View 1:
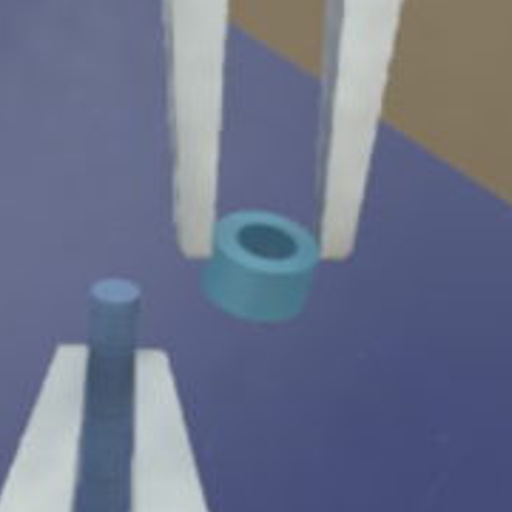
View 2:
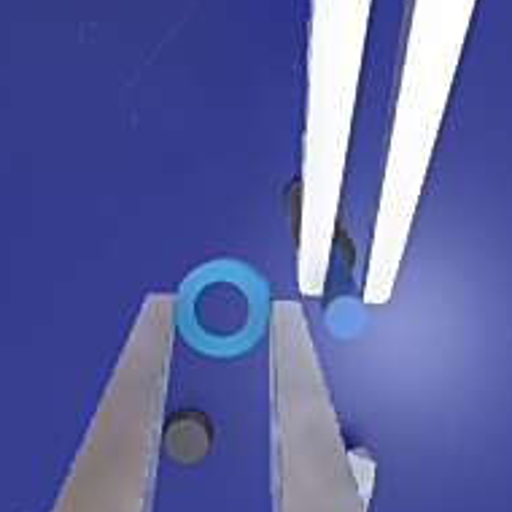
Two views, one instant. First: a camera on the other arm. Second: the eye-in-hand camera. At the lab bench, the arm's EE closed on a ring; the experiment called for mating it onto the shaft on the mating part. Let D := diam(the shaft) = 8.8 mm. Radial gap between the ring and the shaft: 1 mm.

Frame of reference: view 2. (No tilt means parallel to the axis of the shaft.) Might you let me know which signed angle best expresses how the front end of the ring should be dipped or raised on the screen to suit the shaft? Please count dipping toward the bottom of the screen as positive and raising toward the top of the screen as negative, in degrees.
-9°
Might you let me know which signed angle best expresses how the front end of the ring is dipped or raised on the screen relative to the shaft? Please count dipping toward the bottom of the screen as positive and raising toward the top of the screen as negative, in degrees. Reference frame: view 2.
+9°
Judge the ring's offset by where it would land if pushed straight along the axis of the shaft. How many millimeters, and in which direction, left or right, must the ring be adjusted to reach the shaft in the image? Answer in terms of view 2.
24 mm, right
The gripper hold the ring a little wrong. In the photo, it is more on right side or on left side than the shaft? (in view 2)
Left side
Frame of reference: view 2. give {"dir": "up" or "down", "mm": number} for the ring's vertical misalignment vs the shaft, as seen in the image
{"dir": "up", "mm": 3}
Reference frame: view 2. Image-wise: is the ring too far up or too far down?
Too far up
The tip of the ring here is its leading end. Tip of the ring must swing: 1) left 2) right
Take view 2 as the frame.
1
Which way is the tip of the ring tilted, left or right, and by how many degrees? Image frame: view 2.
Right, 5 degrees
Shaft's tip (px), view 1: [115, 290]
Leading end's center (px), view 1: [252, 290]
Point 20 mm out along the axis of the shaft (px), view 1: [121, 187]
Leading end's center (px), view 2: [227, 303]
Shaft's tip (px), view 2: [346, 317]
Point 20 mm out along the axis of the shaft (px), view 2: [355, 346]
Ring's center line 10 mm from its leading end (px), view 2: [221, 308]
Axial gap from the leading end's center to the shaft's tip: 2 mm
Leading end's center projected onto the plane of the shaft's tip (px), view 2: [227, 301]
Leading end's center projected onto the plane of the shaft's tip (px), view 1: [251, 298]
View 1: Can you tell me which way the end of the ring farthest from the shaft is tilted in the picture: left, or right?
Right
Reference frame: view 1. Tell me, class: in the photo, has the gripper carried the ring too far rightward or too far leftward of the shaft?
It has carried it too far rightward.
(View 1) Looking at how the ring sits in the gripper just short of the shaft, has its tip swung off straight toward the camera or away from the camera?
Its tip has swung 8° away from the camera.
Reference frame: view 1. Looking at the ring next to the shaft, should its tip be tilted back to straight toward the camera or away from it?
Its tip should be tilted back toward the camera.
